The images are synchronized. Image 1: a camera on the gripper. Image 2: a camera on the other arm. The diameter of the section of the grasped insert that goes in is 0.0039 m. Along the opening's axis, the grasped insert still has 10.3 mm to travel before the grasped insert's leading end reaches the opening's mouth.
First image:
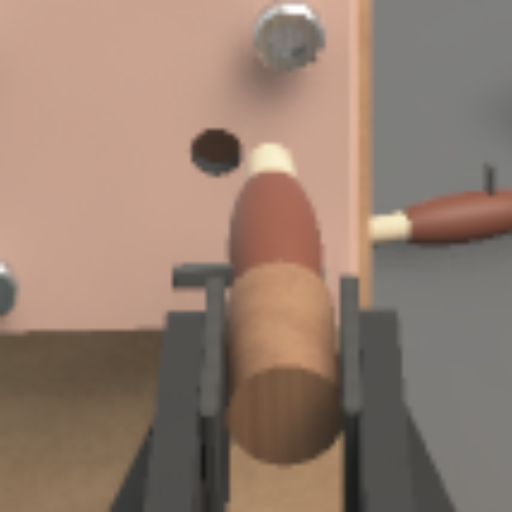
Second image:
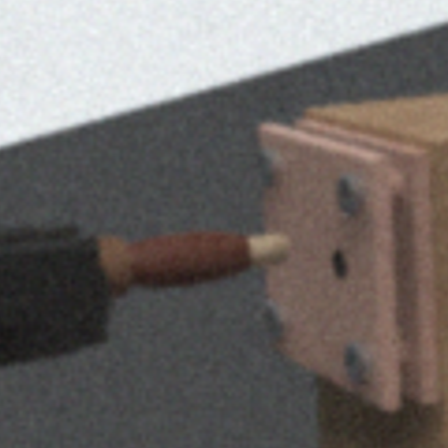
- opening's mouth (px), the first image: (216, 152)
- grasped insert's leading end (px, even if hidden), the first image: (269, 164)
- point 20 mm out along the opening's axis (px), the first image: (213, 273)
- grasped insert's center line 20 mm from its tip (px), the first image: (277, 286)
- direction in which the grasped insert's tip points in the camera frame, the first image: [-0.05, -0.57, 0.82]
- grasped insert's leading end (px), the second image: (284, 249)
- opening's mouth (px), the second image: (339, 264)
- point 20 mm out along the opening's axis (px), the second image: (205, 283)
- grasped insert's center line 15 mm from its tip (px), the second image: (180, 260)
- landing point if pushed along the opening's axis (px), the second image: (352, 239)
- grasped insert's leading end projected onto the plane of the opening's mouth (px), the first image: (268, 105)

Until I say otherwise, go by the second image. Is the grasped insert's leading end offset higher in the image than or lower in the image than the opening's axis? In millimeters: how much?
3.1 mm higher

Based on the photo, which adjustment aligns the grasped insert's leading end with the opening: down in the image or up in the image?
down

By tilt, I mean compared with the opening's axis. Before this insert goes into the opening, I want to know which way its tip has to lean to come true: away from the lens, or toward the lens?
Toward the lens

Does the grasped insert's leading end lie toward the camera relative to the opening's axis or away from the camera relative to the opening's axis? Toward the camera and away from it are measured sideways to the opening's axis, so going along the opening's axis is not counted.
toward

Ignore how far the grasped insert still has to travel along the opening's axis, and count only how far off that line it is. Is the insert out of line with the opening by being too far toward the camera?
Yes

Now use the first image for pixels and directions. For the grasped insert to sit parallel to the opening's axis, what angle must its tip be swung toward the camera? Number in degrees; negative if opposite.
2

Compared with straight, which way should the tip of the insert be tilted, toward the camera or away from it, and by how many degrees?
Toward the camera, 2°
